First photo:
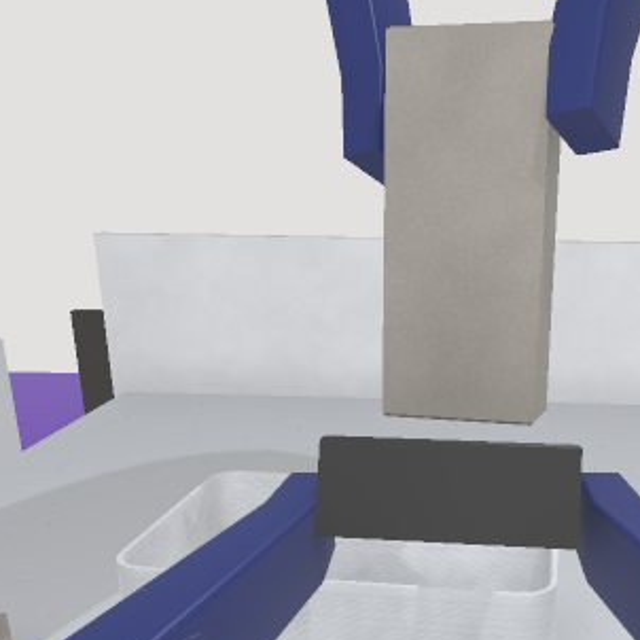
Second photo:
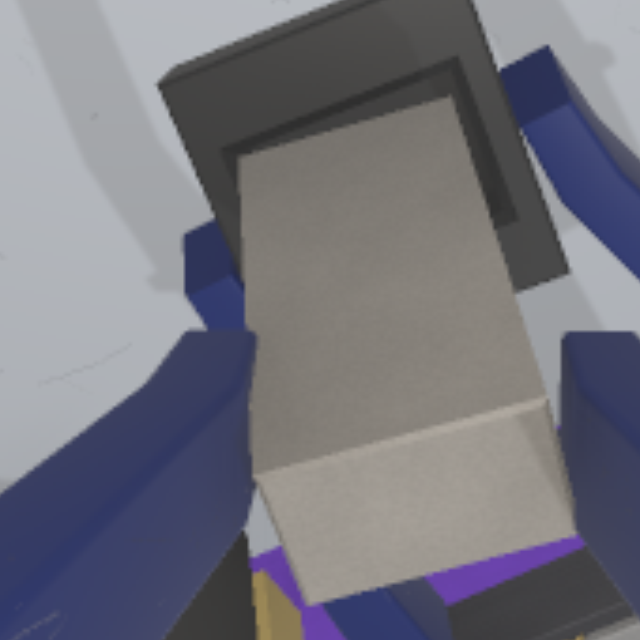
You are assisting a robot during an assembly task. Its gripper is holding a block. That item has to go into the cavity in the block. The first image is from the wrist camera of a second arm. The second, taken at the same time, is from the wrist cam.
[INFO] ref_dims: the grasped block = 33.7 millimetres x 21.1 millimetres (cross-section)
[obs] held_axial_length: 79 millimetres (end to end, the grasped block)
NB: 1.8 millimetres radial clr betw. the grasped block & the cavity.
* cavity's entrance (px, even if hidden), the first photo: (464,452)
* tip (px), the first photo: (466,414)
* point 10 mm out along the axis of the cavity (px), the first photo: (466,408)
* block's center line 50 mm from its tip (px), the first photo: (474,184)
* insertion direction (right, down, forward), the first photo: [-0.05, 1.00, -0.06]
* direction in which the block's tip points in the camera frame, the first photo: [-0.03, 0.97, 0.23]
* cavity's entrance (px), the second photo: (369,184)
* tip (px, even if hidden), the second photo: (362,183)
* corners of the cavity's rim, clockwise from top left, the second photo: (234,155), (450,71), (503,213), (293,292)
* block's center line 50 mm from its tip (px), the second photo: (395,365)
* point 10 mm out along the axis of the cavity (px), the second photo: (368,199)
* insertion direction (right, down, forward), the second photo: [0.03, -0.35, 0.94]
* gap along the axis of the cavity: 9.0 mm
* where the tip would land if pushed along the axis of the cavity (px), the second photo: (363,171)
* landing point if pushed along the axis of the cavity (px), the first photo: (464,453)
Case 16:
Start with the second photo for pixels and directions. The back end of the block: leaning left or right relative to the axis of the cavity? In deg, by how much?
right, 6.7°
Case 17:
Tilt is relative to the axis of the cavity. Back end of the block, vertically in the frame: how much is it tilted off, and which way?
14.9°, down
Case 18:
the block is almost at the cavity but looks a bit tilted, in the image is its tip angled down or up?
its tip is angled up.
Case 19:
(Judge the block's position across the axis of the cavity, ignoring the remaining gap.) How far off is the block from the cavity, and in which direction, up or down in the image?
2.3 mm up
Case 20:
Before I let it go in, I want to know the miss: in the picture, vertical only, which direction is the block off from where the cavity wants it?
Up
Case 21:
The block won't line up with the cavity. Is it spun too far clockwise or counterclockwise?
It's spun 5.9° too far clockwise.
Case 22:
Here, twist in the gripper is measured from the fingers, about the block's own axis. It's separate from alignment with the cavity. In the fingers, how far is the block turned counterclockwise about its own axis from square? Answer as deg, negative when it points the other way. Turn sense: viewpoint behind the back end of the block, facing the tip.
14.4
